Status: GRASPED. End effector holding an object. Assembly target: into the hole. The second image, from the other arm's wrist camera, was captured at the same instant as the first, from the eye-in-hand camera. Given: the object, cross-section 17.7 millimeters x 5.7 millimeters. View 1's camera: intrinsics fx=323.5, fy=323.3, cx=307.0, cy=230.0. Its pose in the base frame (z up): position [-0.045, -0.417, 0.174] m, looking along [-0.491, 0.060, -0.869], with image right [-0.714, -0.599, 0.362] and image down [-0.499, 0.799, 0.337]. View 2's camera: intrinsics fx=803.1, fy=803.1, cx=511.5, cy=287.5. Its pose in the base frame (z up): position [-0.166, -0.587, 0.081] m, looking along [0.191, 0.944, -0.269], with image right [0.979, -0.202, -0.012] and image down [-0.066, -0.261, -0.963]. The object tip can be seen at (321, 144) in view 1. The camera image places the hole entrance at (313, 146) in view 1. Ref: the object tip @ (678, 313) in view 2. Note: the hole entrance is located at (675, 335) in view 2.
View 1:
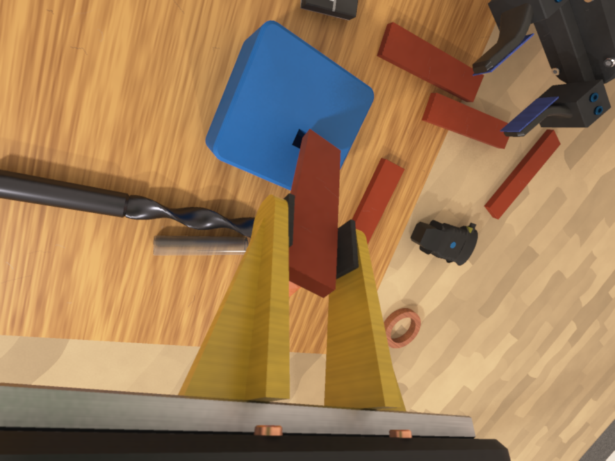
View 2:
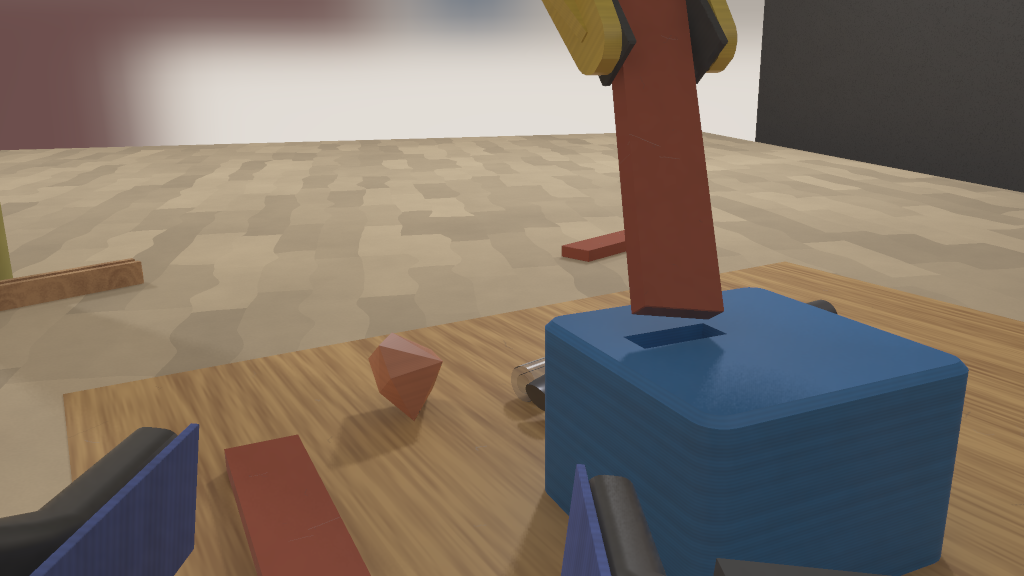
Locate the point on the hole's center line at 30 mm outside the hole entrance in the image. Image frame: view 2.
(681, 189)
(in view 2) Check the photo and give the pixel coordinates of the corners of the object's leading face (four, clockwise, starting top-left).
(631, 314), (645, 306), (724, 312), (708, 319)
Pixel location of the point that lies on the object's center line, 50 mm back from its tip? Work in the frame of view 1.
(313, 212)
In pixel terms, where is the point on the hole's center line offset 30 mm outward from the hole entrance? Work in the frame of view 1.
(341, 154)
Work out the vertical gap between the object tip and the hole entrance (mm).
5.5 mm
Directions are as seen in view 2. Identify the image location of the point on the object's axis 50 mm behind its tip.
(655, 94)
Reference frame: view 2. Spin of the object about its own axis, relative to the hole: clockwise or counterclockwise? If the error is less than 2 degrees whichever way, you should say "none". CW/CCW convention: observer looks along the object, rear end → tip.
Clockwise
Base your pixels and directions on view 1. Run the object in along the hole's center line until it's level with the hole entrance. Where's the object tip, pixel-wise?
(317, 142)
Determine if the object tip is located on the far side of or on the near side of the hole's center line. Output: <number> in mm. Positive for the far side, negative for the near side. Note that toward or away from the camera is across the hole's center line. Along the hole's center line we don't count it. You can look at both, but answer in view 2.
-2.5
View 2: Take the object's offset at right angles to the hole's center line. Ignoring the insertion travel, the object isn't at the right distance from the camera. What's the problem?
It's too close to the camera.
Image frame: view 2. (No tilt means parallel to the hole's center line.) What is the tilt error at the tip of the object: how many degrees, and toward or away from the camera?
33° toward the camera
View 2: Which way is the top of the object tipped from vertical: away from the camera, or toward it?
away
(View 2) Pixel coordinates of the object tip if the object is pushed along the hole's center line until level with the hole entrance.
(676, 339)
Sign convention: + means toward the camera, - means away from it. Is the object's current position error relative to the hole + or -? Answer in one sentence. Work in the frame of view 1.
The error is -.
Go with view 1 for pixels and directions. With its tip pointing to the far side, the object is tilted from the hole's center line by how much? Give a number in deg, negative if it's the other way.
20
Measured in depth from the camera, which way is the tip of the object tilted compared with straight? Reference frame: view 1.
Away from the camera
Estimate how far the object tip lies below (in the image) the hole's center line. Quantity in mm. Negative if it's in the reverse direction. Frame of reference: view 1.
-1.9
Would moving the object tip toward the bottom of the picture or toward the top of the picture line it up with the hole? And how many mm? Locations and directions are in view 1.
Down, 1.9 mm
